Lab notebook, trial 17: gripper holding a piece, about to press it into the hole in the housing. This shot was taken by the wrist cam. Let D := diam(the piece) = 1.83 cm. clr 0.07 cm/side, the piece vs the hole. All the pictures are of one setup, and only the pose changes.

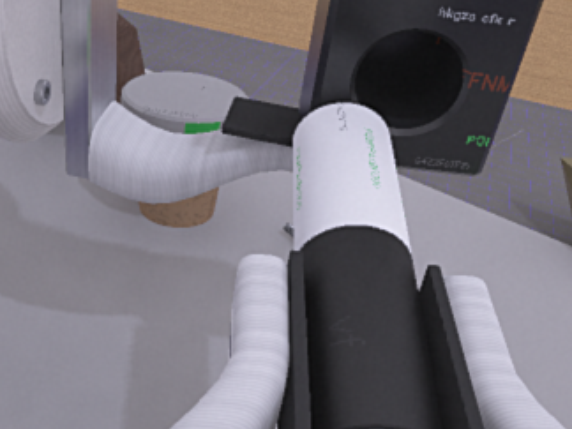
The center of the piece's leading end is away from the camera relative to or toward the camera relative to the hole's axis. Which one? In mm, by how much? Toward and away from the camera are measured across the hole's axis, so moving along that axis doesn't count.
Away, 7.9 mm

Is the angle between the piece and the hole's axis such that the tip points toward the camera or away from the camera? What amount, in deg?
Toward, 5 degrees
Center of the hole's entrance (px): [409, 84]
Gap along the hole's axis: 0.9 mm

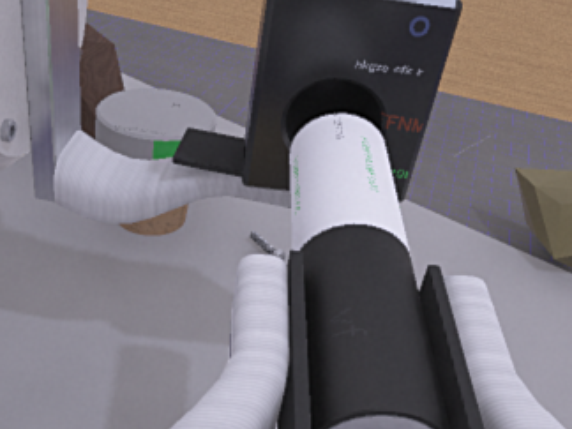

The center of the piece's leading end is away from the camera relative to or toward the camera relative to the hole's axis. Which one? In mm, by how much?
0.0 mm

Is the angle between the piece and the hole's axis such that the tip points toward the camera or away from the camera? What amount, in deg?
0 degrees
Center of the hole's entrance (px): [333, 125]
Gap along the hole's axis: 10.4 mm

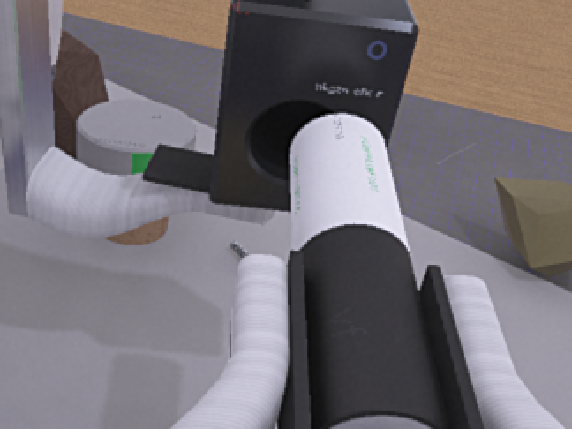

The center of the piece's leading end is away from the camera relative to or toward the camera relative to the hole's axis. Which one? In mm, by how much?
Toward, 4.1 mm

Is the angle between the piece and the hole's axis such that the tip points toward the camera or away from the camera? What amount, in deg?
0 degrees
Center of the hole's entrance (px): [296, 145]
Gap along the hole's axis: 10.6 mm
